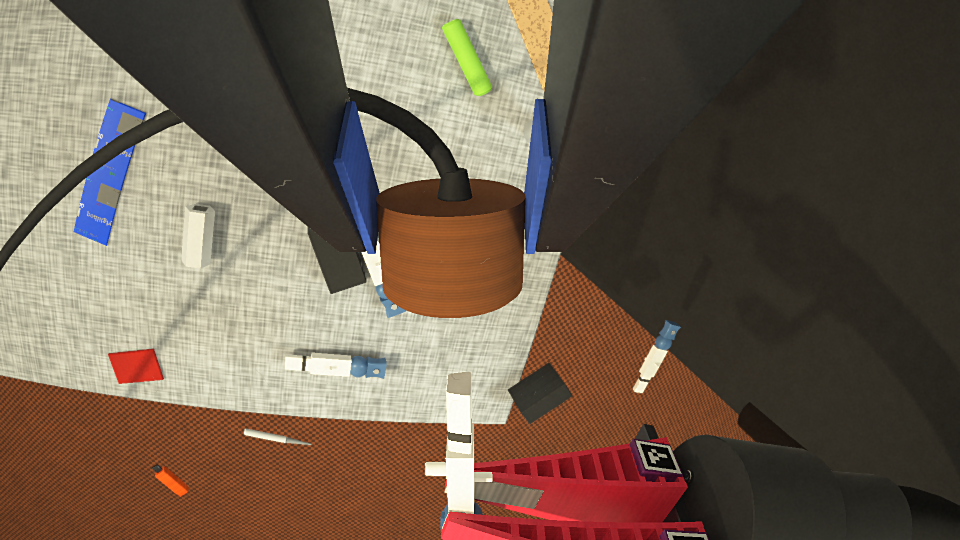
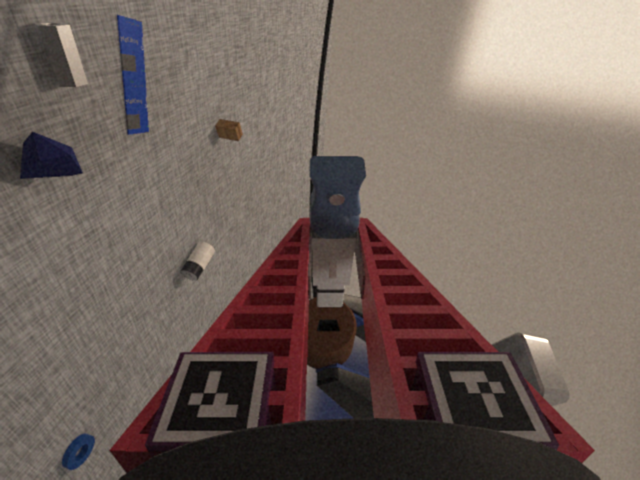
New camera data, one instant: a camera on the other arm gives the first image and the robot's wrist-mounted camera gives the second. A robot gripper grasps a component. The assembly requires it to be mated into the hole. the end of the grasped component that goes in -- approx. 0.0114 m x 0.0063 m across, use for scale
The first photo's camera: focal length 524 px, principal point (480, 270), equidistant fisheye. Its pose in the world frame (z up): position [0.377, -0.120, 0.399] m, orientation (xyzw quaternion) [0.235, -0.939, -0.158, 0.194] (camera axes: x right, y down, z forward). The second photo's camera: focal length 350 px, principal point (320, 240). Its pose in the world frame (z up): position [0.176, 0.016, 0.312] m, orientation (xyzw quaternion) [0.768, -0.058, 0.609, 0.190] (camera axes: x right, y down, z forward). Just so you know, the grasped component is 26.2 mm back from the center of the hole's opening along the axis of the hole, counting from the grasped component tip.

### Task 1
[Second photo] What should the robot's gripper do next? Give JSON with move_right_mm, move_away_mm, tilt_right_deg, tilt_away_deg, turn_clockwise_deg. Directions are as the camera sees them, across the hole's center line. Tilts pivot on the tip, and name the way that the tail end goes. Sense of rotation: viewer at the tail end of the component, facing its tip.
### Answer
{"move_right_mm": -0.1, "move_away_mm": 0.1, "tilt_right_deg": 0, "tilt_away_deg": 0, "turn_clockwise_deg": 0}
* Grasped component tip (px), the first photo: (459, 383)
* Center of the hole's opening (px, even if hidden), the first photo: (456, 291)
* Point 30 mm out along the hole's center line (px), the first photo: (459, 395)
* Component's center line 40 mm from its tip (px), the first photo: (461, 489)
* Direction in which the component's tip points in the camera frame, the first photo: [0.00, -0.92, -0.39]
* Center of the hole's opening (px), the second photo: (328, 325)
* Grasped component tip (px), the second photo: (329, 300)
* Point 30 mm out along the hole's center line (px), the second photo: (329, 296)
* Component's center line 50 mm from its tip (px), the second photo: (333, 229)
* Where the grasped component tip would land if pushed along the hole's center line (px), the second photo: (328, 325)
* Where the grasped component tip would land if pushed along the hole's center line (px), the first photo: (456, 291)
